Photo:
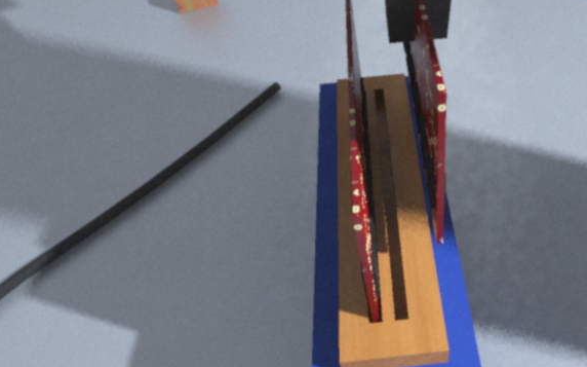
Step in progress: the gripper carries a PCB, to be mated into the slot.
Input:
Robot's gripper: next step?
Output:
Move the PCB 11.1 mm to the left and 14.0 mm toward the viewer. Then slide it straight in.
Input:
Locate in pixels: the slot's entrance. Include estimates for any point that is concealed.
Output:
(387, 181)
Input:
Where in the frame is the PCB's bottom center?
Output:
(418, 123)
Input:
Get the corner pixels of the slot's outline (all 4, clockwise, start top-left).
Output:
(374, 90), (383, 89), (408, 317), (394, 318)
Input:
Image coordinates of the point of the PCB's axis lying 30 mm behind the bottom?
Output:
(416, 42)
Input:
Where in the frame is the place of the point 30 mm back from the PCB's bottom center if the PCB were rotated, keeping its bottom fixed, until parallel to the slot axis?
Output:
(416, 42)
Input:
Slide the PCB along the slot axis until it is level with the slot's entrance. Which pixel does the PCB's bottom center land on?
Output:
(419, 148)
